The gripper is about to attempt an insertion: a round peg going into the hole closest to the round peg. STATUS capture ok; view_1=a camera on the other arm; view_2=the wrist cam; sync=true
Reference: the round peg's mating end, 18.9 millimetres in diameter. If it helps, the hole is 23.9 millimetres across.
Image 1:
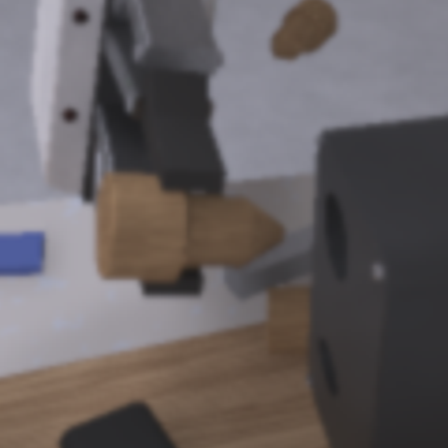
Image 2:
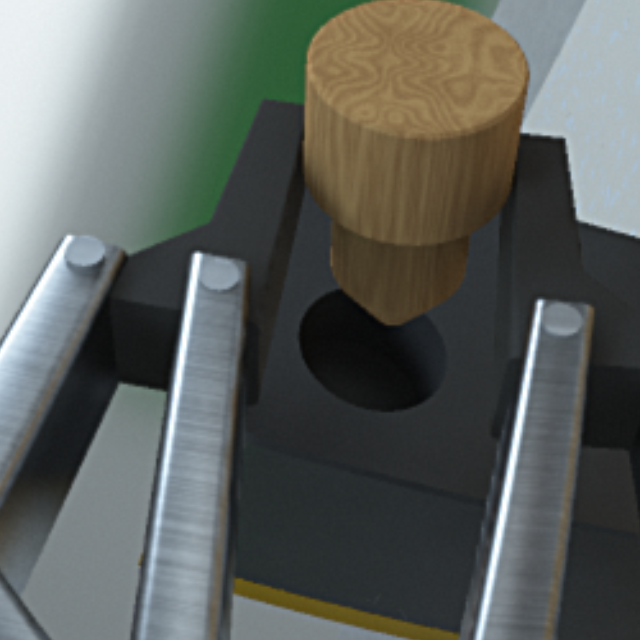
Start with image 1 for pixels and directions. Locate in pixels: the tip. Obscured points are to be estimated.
[281, 233]

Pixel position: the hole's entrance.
[335, 236]

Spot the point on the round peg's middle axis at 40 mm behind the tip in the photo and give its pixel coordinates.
[133, 227]

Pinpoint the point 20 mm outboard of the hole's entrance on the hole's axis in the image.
[262, 246]

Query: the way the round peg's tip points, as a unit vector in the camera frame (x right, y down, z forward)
[0.95, 0.03, 0.32]

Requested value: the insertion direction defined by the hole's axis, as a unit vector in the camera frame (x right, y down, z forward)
[0.98, -0.14, 0.16]

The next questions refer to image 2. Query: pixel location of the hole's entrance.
[373, 347]

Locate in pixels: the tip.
[392, 312]

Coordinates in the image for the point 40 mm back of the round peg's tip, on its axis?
[414, 108]

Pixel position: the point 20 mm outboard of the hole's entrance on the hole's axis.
[412, 271]

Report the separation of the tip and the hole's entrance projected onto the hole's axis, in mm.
13.8 mm

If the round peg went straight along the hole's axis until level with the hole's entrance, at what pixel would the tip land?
[366, 363]

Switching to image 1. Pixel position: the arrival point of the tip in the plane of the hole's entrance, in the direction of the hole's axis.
[332, 227]

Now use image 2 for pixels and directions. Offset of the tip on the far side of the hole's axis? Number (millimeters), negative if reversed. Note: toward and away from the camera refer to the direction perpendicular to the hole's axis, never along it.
-3.5

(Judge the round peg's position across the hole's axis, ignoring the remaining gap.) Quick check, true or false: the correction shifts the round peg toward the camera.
False

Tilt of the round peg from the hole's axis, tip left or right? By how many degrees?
Right, 13 degrees

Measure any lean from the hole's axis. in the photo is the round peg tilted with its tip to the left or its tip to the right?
right

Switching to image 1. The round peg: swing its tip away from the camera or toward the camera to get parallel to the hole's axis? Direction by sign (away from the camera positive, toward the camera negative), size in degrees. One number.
-9

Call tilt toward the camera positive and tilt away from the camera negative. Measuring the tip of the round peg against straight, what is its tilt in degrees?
-9°

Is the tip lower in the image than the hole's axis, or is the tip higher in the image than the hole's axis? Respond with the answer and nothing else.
Higher

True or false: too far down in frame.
False
